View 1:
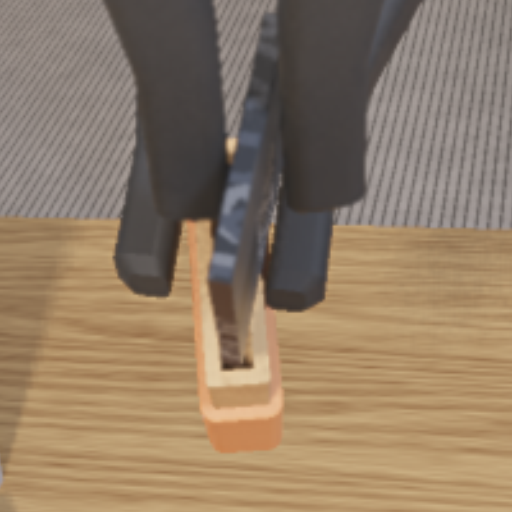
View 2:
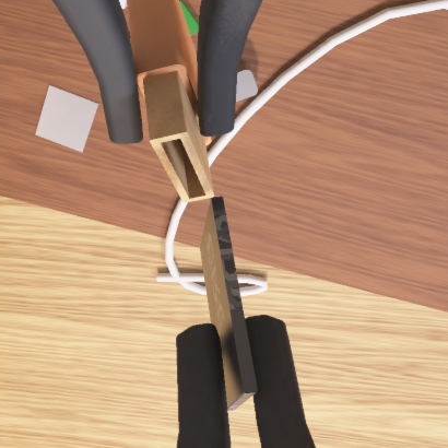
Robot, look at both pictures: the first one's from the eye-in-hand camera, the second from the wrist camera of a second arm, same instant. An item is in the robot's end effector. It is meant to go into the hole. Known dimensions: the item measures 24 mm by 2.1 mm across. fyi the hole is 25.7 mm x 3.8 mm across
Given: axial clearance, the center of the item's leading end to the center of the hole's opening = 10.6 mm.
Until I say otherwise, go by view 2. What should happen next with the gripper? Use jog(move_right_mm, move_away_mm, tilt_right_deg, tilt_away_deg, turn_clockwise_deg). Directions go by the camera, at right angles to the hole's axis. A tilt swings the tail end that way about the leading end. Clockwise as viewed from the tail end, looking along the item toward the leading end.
jog(-3.2, -2.5, 0, 0, -16)
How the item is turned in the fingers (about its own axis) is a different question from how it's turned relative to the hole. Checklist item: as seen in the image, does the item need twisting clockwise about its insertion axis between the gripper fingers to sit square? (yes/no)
No
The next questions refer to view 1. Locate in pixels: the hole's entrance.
(228, 258)
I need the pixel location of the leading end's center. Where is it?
(254, 254)
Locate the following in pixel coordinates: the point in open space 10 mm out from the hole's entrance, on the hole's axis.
(225, 232)
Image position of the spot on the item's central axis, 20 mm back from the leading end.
(251, 191)
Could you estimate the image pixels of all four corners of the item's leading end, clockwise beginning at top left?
(266, 147), (285, 150), (241, 367), (221, 363)
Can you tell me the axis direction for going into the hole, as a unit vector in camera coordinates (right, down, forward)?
[0.05, 0.30, 0.95]
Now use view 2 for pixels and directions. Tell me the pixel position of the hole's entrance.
(185, 171)
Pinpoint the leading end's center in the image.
(210, 223)
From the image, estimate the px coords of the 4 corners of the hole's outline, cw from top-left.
(160, 142), (180, 138), (206, 195), (189, 198)
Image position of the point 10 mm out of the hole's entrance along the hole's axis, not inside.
(192, 217)
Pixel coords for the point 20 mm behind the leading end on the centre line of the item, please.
(227, 328)
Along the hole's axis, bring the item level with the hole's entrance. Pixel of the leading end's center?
(202, 174)
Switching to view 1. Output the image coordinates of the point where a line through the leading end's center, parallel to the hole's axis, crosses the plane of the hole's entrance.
(256, 281)
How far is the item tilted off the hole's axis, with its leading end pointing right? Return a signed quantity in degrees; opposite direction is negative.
0
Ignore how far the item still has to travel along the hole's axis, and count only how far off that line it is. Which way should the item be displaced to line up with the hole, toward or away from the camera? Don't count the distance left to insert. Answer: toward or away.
away
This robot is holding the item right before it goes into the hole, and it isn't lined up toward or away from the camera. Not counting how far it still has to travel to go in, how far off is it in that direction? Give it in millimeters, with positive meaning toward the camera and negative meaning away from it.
+2.9 mm
